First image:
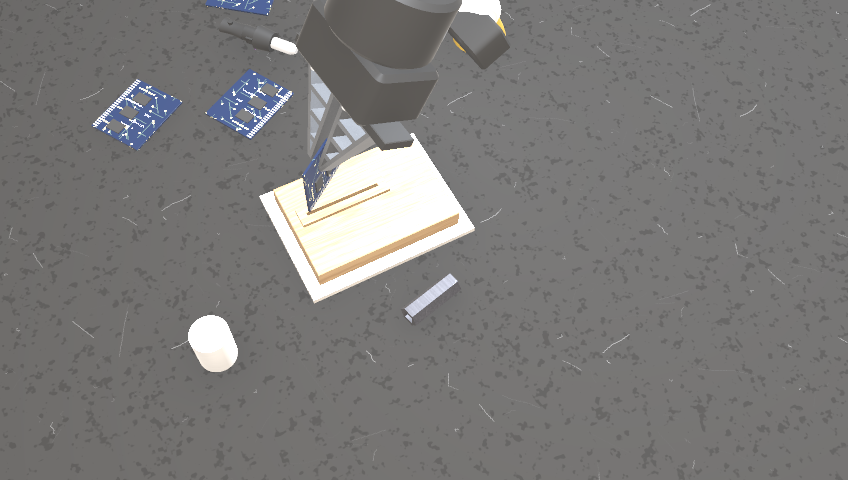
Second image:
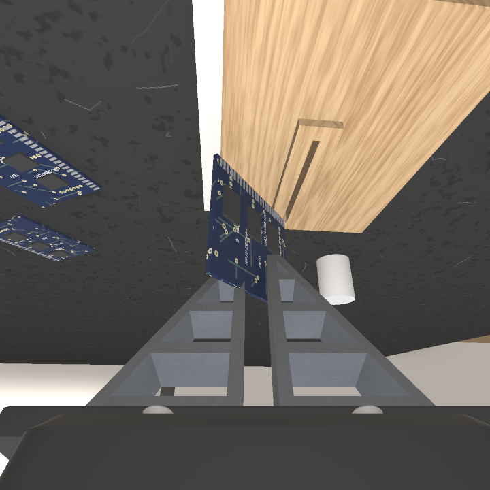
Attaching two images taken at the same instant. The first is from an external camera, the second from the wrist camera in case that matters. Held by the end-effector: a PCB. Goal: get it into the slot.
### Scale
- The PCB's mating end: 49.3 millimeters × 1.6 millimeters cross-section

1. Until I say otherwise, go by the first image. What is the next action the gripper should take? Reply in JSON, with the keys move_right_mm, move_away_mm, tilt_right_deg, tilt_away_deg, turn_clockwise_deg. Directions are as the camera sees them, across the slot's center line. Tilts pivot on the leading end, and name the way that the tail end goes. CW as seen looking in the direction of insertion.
{"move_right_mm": 8.3, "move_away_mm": -13.7, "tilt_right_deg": 0, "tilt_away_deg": 0, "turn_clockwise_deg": 37}

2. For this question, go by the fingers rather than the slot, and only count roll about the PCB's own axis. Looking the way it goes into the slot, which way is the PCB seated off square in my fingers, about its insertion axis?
Counterclockwise

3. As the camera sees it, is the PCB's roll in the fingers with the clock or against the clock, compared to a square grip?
against the clock
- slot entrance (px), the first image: [342, 199]
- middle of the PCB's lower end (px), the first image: [327, 182]
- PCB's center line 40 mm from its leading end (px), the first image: [322, 146]
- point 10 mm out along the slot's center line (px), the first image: [341, 190]
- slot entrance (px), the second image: [296, 189]
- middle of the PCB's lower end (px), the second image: [254, 192]
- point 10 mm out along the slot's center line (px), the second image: [298, 212]
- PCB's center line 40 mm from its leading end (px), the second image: [255, 294]
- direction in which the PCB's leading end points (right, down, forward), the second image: [0.00, -0.90, 0.44]
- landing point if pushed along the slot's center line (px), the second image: [254, 192]
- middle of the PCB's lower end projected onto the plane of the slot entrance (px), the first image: [327, 182]
